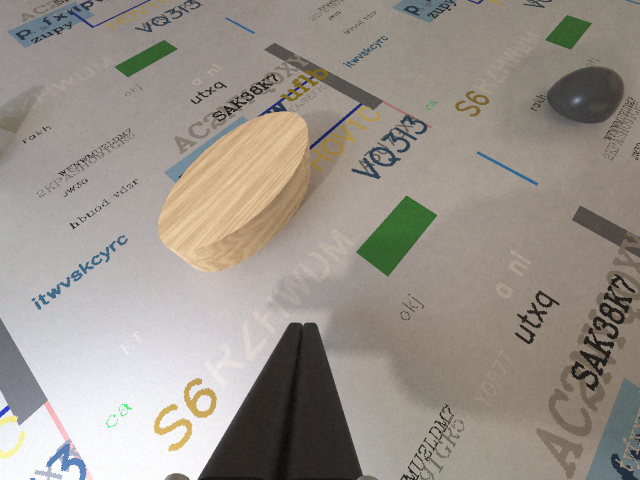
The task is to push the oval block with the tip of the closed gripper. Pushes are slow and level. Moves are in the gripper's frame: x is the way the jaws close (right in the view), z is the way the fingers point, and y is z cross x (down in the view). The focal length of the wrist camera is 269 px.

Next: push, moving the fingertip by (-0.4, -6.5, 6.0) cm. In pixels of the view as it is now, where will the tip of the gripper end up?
(301, 164)

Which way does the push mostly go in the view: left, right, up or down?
up

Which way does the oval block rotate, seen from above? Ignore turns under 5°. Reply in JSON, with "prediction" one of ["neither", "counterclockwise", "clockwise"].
{"prediction": "counterclockwise"}
